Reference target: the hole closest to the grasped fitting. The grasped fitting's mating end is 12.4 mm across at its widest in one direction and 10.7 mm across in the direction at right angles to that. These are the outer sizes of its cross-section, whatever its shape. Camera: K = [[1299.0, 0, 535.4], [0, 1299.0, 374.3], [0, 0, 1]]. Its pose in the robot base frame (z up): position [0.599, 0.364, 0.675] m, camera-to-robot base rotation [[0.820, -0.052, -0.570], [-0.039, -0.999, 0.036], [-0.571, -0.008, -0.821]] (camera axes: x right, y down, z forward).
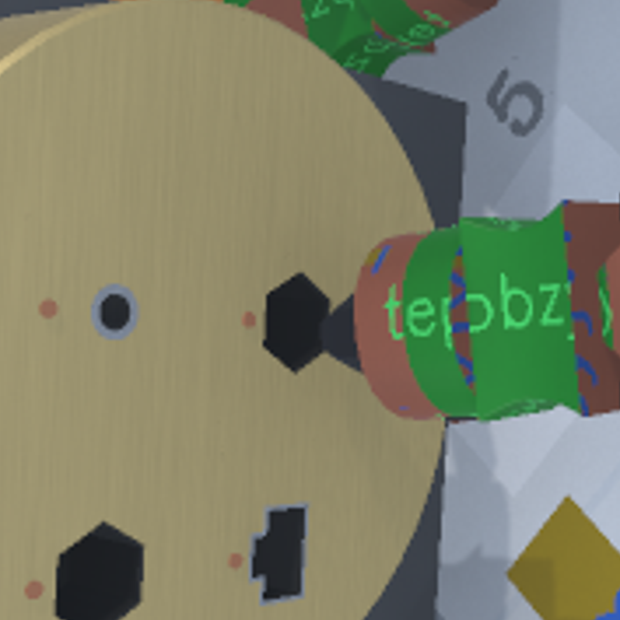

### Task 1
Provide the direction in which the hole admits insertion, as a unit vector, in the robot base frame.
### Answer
[-0.99, 0.12, 0.00]
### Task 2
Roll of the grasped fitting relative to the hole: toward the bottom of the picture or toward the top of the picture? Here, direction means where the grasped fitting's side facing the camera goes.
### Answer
down
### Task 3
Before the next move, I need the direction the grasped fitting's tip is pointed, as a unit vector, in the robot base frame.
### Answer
[-1.00, -0.01, 0.01]
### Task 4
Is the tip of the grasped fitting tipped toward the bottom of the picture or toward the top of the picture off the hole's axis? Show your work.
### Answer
Tip at [336, 335]
30 mm back along its center line: [521, 316]
If it were straight, that would be at [519, 349]
The difference has a component of 33.2 px toward the top of the picture
At about 8.31 px/mm, that's 33.2 / 8.31 = 4.0 mm
Its back end leans asin(4.0 / 30) = 8° that way, so its tip points toward the bottom of the picture
Final answer: down
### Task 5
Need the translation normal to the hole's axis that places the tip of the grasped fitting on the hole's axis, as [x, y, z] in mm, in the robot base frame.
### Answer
[0.2, 1.4, 5.3]
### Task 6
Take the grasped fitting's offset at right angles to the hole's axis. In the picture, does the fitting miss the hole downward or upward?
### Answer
It misses downward in the picture.
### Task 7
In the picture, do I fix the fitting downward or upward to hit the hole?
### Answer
Fix it upward in the picture.
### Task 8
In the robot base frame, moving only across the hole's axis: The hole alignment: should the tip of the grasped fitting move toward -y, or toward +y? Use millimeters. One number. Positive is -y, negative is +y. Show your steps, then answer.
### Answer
Move toward the bottom of the picture ≈ -1.3 mm, along [-0.12, -0.99, 0.01]
Move away from the viewer ≈ -5.4 mm, along [0.00, -0.01, -1.00]
y: -1.3 × -0.99 + -5.4 × -0.01 = 1.3 mm
Final answer: -1.3
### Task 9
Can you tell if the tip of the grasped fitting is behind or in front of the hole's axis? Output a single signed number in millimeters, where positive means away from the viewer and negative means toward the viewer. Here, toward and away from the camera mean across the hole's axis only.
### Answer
5.4
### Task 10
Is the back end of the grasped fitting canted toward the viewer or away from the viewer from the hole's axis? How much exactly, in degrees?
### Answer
1° away
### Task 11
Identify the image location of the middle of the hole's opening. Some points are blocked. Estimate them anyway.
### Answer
[297, 322]
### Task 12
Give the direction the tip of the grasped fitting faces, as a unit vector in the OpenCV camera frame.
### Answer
[-0.83, 0.06, 0.56]
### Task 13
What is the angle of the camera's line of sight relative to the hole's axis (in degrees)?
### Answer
45
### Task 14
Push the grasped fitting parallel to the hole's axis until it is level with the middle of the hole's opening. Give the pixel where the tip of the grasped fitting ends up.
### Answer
[325, 334]
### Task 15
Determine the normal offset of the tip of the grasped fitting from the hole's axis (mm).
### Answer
5.5
